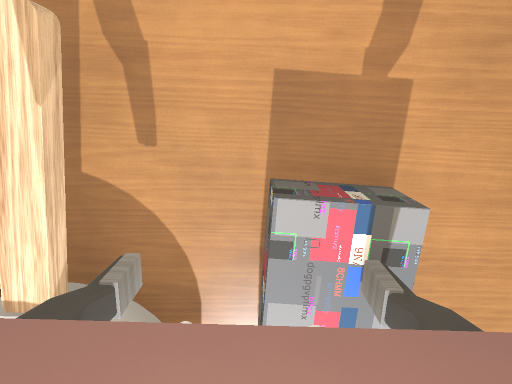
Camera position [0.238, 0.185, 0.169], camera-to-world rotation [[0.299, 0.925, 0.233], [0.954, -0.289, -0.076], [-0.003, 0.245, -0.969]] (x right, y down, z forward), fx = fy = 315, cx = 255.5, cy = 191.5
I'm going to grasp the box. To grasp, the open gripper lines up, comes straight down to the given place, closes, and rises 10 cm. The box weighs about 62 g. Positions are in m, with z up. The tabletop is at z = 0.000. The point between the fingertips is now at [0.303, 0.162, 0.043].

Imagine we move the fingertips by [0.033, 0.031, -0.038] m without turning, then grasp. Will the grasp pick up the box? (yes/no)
yes

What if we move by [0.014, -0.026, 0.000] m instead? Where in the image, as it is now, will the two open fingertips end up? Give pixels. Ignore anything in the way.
[99, 310] and [312, 316]

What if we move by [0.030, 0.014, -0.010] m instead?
[199, 305] and [398, 311]
